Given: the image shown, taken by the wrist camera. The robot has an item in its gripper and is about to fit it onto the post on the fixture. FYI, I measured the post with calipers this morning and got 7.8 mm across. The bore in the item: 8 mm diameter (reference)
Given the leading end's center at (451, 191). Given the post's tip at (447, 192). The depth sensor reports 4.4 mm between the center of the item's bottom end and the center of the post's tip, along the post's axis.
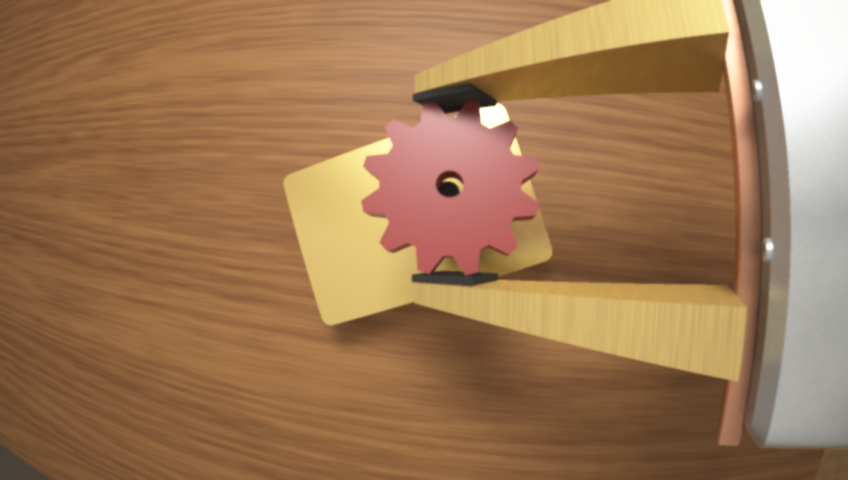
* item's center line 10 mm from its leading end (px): (449, 184)
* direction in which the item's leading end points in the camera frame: [0.11, 0.08, 0.99]
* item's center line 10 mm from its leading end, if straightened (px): (449, 186)
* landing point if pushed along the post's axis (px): (452, 192)
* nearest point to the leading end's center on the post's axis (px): (447, 191)
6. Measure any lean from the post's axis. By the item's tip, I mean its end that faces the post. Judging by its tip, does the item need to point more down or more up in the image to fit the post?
up
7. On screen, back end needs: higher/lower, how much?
Lower, 4°
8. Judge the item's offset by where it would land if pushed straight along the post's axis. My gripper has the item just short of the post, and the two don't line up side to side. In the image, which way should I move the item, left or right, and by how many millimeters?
Left, 1 mm
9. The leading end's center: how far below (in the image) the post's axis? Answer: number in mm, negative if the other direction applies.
0
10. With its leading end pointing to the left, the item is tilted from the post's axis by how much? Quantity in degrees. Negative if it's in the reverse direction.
0
